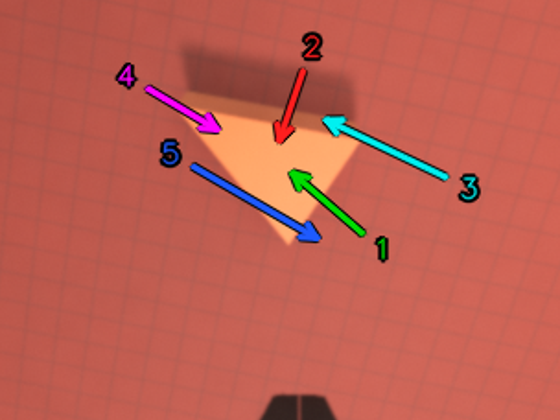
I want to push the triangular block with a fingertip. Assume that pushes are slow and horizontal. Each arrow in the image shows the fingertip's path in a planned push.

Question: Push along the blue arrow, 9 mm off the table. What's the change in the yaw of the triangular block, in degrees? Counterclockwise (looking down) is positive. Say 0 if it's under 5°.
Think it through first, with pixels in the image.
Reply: The push goes from (193, 166) to (316, 238).
In the image, it goes mostly right.
The center of mass is at (276, 154).
The push's line passes below the center of mass.
Pushing right, below the center of mass, turns it counterclockwise.
Answer: 14
